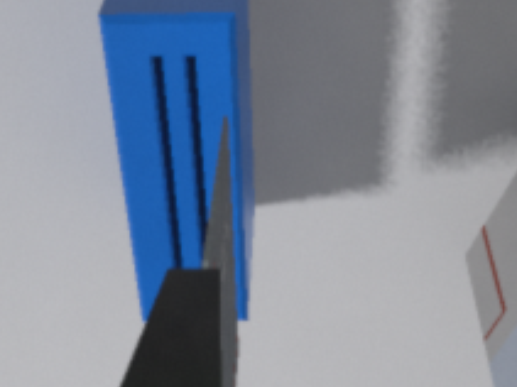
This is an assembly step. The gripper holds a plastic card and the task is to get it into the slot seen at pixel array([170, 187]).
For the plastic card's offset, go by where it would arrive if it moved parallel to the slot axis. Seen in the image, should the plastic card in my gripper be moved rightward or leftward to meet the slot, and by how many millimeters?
Leftward, 14.8 mm

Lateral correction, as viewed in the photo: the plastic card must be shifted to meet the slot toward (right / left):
Left

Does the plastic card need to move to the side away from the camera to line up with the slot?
No

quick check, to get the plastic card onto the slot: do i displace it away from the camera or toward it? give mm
toward the camera, 3.1 mm

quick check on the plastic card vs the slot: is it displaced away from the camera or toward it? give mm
away from the camera, 3.1 mm

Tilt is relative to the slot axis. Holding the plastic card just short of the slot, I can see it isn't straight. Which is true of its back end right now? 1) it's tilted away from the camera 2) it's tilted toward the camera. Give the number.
2

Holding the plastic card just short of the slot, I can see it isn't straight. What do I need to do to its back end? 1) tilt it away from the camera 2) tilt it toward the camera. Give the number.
1
